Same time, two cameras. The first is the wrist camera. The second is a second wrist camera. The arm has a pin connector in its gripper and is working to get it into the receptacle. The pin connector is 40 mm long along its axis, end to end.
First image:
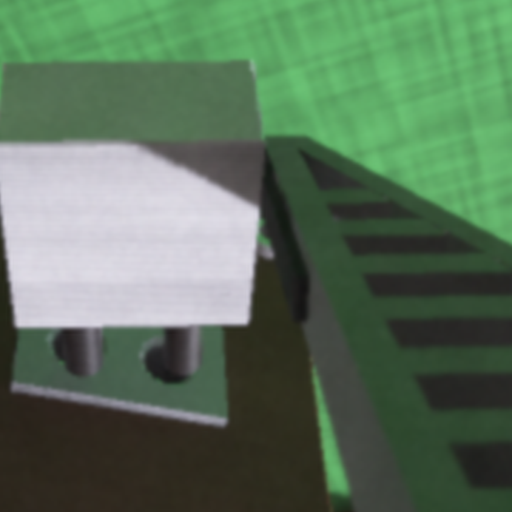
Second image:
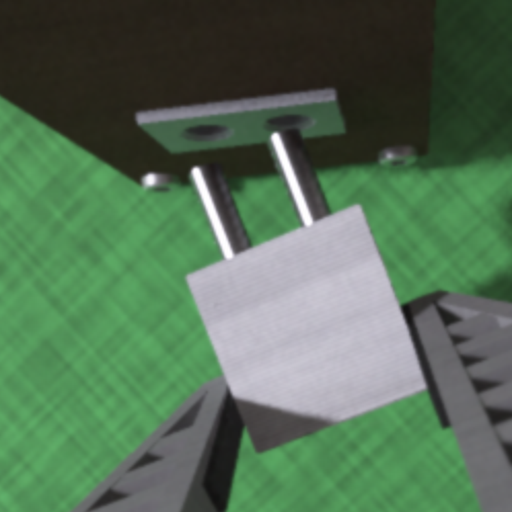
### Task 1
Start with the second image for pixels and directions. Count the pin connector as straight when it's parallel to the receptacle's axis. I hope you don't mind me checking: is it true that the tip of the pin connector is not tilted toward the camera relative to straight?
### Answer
Yes
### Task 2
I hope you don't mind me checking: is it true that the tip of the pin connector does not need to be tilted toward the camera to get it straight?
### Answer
No
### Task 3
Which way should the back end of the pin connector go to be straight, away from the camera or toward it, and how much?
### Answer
Away from the camera, 3 degrees.
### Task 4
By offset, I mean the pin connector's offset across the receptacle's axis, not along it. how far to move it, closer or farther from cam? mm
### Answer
farther, 5 mm
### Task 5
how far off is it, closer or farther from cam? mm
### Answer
closer, 5 mm
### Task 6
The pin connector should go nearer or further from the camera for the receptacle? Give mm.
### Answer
Further, 5 mm.
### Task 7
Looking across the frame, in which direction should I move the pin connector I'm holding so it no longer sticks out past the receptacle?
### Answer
To the right.
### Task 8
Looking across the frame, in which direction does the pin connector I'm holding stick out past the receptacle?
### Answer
To the left.
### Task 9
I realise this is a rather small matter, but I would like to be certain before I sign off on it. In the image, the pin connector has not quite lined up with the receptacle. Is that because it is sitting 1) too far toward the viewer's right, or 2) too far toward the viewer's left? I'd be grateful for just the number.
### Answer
2
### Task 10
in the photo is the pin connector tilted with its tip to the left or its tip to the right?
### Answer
left
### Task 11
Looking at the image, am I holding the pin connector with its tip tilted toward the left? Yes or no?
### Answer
Yes
